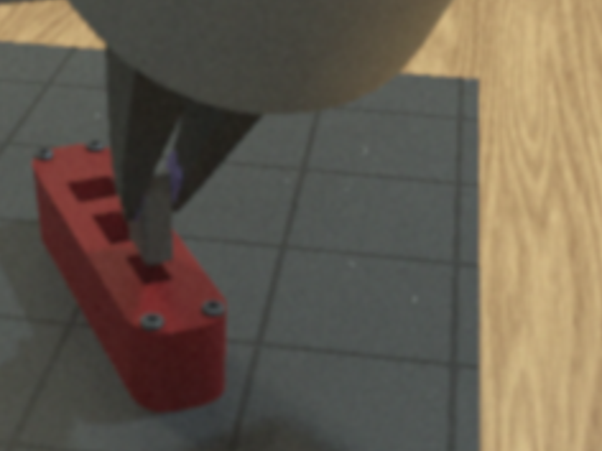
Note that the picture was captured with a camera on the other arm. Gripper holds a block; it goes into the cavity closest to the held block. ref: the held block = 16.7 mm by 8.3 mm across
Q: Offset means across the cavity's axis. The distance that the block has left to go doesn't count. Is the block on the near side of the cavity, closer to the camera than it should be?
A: No

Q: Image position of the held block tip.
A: (151,249)

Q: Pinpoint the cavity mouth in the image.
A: (148,268)

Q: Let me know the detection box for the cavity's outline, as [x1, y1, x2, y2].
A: [124, 250, 173, 286]

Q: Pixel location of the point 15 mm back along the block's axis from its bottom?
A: (149,202)

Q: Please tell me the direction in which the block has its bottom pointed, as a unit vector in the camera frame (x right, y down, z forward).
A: [-0.02, 0.73, 0.68]

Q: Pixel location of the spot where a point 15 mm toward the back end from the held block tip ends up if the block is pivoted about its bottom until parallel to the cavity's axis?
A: (149,202)

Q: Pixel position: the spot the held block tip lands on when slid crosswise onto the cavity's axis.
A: (148,257)

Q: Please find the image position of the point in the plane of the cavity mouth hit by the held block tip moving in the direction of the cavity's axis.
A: (152,260)
